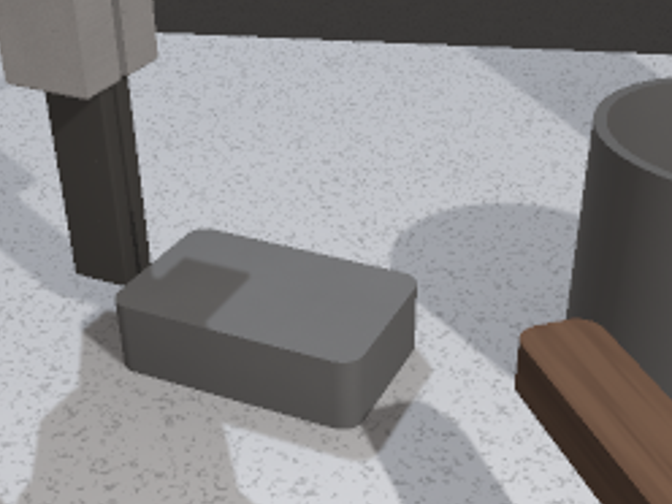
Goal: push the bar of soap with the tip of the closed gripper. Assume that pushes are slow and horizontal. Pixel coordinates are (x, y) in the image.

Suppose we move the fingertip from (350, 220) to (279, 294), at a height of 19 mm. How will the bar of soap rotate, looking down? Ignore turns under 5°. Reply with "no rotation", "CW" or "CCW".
no rotation
